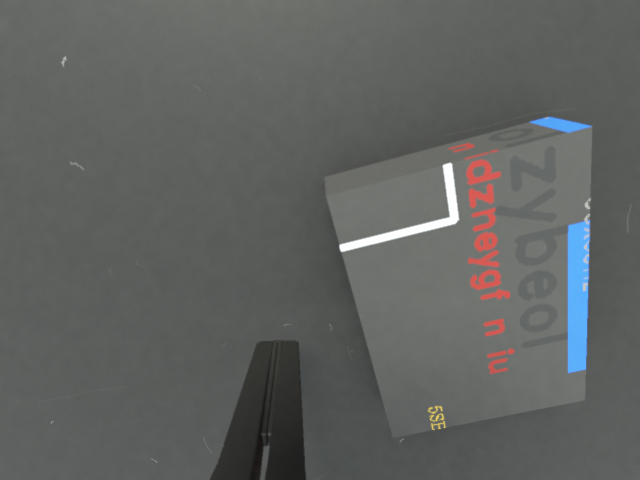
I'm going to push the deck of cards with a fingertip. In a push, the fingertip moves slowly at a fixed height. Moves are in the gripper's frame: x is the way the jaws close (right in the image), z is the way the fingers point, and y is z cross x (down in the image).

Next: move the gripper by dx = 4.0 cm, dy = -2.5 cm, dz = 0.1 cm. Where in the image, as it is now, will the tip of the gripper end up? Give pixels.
(425, 265)

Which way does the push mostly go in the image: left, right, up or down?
right

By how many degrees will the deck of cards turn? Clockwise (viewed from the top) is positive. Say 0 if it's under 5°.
23
